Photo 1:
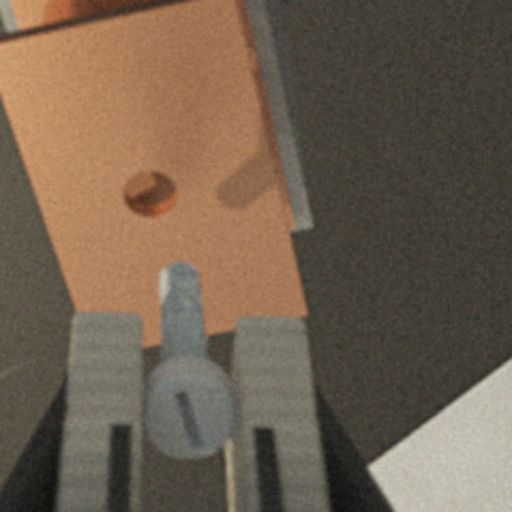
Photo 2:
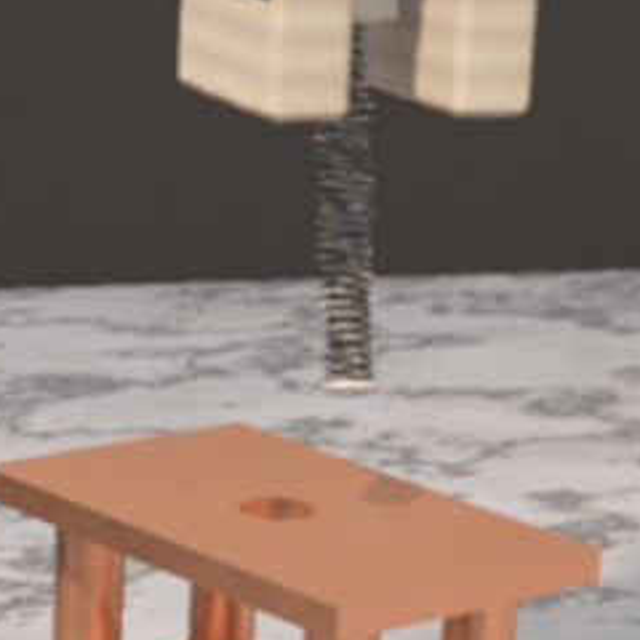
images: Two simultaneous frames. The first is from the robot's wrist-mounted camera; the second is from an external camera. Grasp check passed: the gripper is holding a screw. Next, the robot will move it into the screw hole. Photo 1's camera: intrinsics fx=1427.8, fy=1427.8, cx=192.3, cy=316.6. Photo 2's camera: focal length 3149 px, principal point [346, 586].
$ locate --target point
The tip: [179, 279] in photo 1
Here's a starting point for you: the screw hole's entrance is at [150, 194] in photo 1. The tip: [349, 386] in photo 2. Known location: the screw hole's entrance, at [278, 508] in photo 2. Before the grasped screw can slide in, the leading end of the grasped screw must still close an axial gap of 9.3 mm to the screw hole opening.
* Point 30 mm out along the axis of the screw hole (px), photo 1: [147, 386]
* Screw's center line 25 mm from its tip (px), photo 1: [188, 404]
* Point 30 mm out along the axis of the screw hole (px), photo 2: [301, 67]
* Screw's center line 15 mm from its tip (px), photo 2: [344, 159]
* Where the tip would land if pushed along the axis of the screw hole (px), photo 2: [341, 520]
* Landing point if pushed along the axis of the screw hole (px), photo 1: [179, 226]
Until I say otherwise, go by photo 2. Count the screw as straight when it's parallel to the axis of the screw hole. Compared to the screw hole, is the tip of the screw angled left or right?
Right.
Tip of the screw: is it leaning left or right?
Right.
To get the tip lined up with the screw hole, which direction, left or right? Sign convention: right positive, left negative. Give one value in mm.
-4.3
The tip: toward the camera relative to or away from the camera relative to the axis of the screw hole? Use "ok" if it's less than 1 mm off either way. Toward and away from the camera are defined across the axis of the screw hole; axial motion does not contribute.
Toward
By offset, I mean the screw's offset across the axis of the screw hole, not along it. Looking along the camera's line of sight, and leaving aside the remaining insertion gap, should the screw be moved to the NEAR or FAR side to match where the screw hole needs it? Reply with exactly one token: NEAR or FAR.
FAR
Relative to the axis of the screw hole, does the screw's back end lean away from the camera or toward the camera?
Away
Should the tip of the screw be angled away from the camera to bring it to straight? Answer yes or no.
yes
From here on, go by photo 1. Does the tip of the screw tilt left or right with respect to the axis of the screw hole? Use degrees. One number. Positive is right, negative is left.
-1
